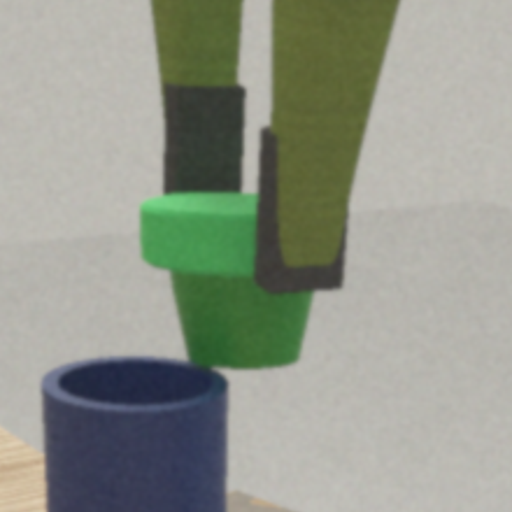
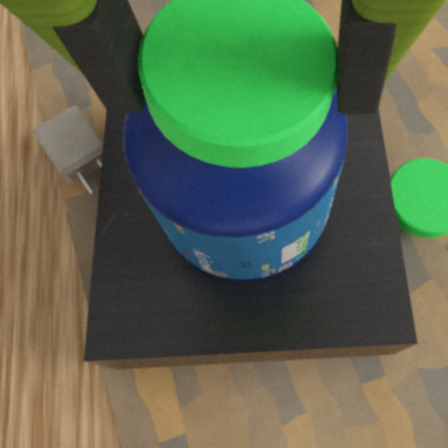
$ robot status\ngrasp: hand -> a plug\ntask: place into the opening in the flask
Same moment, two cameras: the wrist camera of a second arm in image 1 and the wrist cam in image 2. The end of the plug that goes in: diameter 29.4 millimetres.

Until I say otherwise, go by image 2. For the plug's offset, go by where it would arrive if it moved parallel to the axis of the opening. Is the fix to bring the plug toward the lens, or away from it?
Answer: Away from the lens, 25.9 mm.

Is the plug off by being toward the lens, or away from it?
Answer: Toward the lens, 25.9 mm.

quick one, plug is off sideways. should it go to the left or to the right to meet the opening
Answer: to the left

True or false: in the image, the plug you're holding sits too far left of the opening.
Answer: False

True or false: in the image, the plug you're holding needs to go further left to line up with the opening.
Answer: True

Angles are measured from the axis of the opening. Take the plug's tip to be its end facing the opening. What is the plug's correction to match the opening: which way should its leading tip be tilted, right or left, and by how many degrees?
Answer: Right, 4 degrees

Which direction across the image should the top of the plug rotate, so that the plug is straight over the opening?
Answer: Left
